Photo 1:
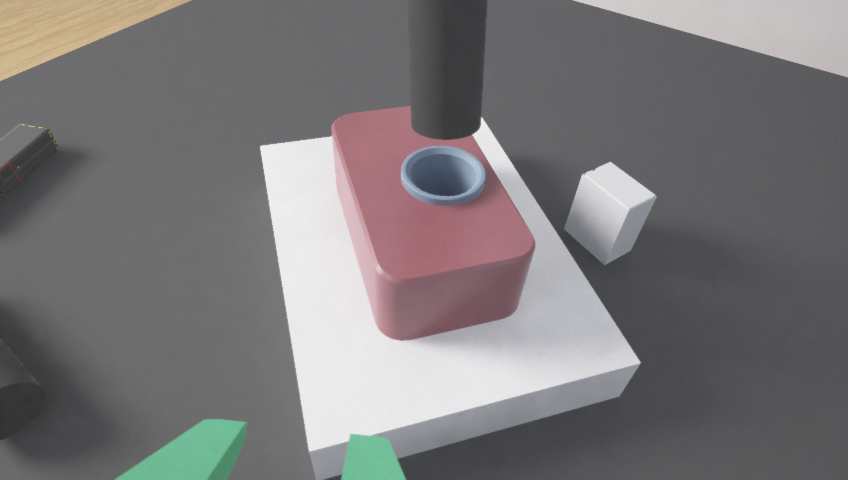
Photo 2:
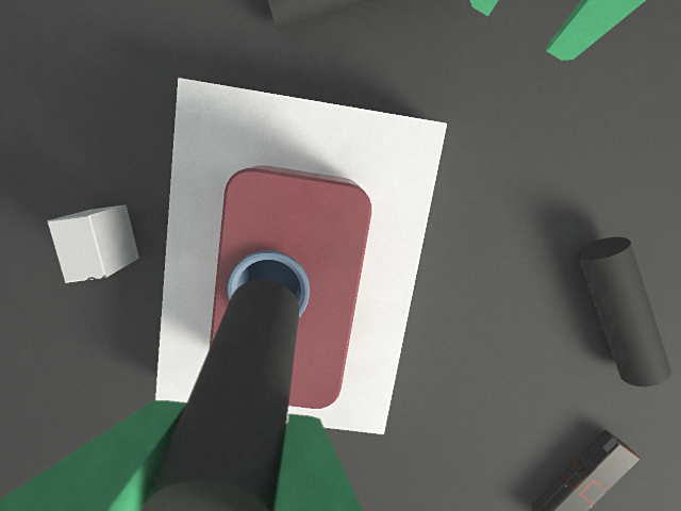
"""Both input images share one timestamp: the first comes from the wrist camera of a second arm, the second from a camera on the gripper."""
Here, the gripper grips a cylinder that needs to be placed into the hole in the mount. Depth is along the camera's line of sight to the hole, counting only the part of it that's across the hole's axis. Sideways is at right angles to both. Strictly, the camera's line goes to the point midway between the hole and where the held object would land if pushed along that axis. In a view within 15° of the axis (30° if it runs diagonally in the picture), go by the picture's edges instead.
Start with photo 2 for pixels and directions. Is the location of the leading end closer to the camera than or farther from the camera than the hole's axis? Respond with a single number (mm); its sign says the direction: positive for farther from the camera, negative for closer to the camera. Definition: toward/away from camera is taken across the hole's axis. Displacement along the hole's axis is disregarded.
-0.6
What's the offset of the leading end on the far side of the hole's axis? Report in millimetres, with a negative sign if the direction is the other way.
-0.6
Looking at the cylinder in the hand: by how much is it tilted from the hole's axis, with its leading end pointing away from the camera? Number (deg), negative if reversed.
-9
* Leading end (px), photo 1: (445, 123)
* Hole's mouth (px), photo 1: (443, 170)
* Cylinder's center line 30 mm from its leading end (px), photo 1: (446, 35)
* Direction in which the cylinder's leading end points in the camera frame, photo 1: [0.01, 0.80, 0.61]
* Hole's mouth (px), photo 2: (268, 291)
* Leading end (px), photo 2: (264, 310)
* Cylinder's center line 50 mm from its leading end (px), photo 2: (236, 416)
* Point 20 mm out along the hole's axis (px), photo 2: (261, 309)
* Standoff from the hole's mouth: 21.4 mm
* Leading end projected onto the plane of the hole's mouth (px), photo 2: (271, 291)
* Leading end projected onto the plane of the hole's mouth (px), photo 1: (441, 171)
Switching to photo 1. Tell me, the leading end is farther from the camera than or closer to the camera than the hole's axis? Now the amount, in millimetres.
Closer, 0.7 mm
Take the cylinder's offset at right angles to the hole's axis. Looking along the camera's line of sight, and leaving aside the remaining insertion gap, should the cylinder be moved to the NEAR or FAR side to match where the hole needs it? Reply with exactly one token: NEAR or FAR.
FAR
